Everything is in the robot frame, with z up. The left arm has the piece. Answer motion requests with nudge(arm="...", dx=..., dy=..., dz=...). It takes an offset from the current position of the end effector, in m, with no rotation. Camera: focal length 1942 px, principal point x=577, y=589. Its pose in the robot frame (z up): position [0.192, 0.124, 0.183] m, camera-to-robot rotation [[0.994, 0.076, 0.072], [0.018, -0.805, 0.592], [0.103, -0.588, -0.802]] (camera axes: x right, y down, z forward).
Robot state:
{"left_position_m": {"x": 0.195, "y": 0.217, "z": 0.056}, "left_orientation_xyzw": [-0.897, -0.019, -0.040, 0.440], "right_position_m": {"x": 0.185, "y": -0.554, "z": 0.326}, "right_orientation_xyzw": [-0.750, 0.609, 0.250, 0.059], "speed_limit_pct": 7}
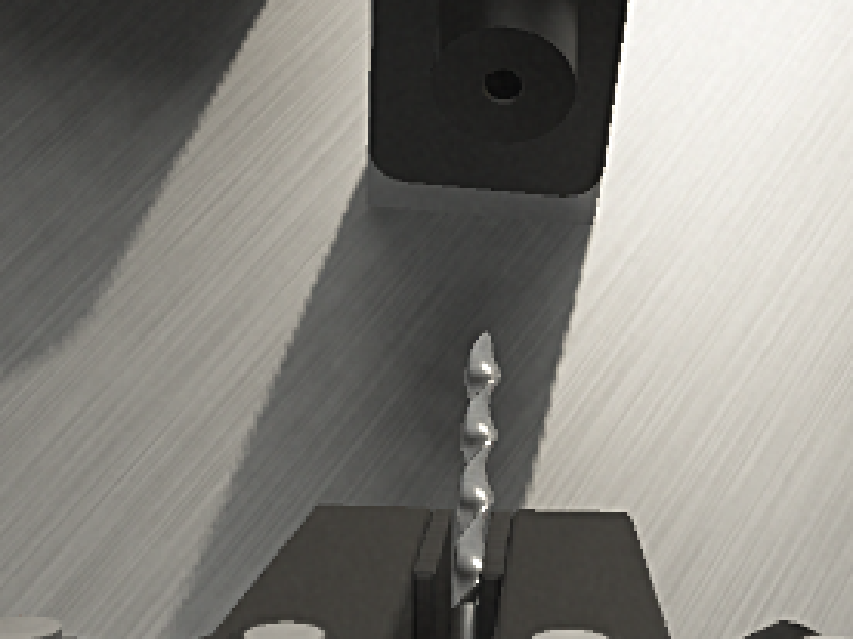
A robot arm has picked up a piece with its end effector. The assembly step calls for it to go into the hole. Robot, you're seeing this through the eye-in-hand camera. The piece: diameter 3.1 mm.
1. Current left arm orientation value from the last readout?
[-0.897, -0.019, -0.040, 0.440]
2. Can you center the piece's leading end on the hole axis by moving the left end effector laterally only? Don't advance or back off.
nudge(arm="left", dx=0.000, dy=0.000, dz=0.001)
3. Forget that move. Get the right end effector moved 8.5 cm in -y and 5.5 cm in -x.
nudge(arm="right", dx=-0.055, dy=-0.085, dz=0.000)
